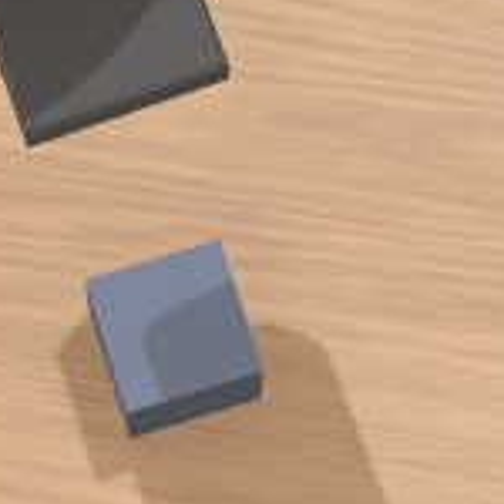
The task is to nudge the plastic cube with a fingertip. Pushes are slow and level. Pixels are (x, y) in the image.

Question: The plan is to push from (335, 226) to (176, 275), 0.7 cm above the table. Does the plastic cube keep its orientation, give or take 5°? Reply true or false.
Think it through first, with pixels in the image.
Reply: In the image, it goes mostly left.
The center of mass is at (174, 340). Projected to the push's height, it's at (174, 345).
The push's line passes above the center of mass.
Pushing left, above the center of mass, turns it counterclockwise.
Answer: false
